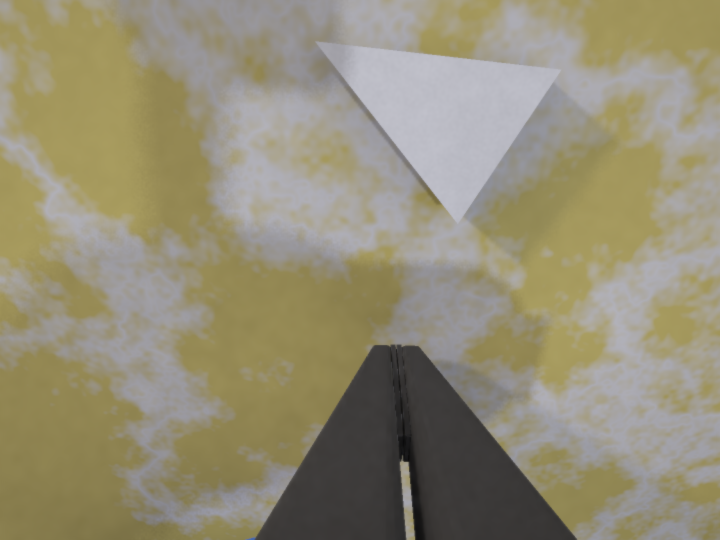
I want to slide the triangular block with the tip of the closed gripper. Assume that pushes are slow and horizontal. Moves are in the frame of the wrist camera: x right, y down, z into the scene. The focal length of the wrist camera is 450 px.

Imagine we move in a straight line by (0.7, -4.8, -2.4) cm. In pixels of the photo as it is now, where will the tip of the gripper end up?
(442, 121)

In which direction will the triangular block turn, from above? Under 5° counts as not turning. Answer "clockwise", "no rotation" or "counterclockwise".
counterclockwise
